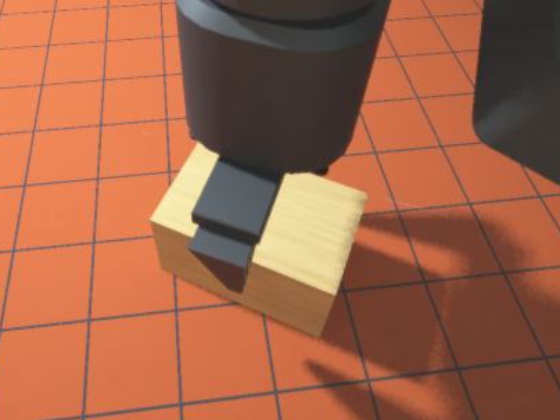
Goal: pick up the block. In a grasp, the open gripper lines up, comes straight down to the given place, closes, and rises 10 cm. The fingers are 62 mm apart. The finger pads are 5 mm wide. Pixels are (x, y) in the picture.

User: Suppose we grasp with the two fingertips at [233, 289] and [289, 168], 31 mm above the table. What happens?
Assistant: It's held firmly, and lifts cleanly.
